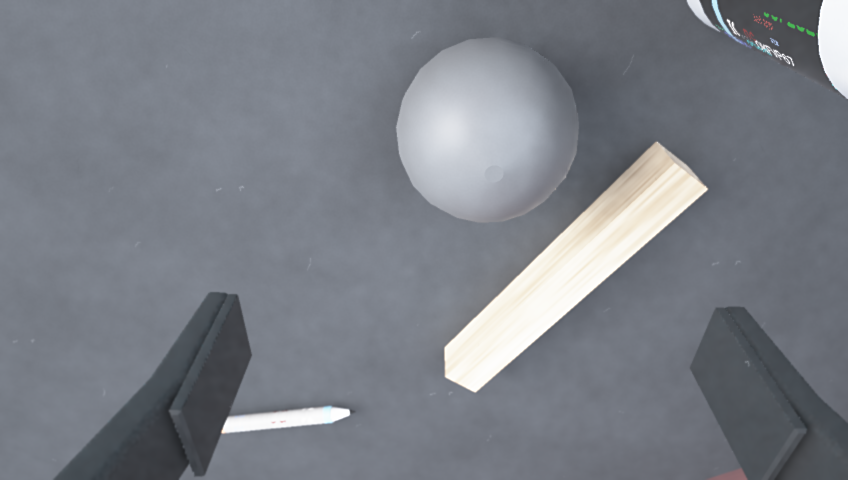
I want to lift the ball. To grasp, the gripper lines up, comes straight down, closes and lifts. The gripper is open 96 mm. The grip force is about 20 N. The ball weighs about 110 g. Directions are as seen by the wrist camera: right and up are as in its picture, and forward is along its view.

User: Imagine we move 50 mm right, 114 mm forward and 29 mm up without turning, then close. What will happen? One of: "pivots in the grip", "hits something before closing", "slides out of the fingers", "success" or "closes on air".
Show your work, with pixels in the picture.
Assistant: Open fingertips: (452, 214) and (678, 220)
Their height above the table: 36 mm
Way in: a finger hits the ball at (454, 215).
Answer: hits something before closing

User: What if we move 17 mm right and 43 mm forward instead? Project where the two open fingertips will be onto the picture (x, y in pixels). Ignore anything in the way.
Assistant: (353, 301) and (682, 310)

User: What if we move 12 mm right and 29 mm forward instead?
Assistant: (327, 307) and (689, 317)

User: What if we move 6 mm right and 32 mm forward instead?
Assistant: (306, 306) and (660, 316)
